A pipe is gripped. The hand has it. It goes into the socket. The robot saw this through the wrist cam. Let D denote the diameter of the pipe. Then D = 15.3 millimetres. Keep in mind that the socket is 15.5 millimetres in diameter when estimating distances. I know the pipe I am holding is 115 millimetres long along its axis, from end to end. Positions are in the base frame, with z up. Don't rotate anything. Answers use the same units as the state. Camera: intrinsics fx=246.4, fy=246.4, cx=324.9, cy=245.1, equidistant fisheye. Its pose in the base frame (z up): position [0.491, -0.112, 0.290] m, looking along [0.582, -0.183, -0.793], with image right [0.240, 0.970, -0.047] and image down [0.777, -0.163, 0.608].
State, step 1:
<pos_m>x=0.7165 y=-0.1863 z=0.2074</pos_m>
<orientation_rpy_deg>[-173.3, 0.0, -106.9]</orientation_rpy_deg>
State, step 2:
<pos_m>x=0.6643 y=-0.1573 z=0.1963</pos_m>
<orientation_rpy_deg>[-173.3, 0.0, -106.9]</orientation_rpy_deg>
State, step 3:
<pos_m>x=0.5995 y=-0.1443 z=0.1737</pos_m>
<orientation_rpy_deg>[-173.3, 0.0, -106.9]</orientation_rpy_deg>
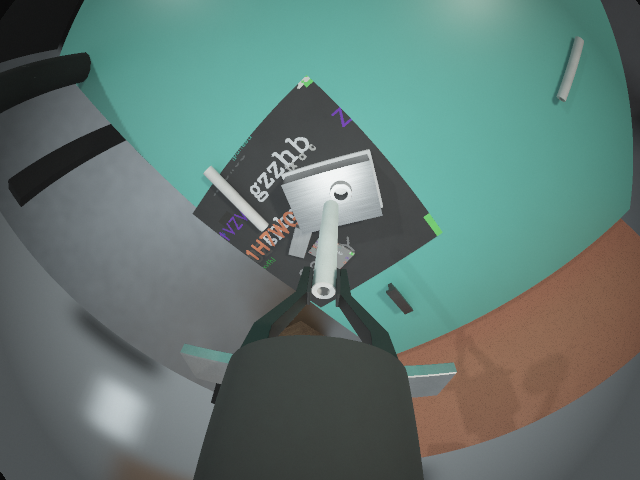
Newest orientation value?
[-173.3, 0.0, -106.9]
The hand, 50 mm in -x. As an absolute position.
x=0.5495 y=-0.1443 z=0.1737
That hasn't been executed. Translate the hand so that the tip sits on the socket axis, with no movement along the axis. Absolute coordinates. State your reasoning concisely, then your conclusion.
Now at x=0.5995 y=-0.1443 z=0.1737
Move by x=0.0031 y=0.0096 z=0.0000
x: 0.5995 + 0.0031 = 0.6026
y: -0.1443 + 0.0096 = -0.1347
z: 0.1737 + 0.0000 = 0.1737
=> x=0.6026 y=-0.1347 z=0.1737
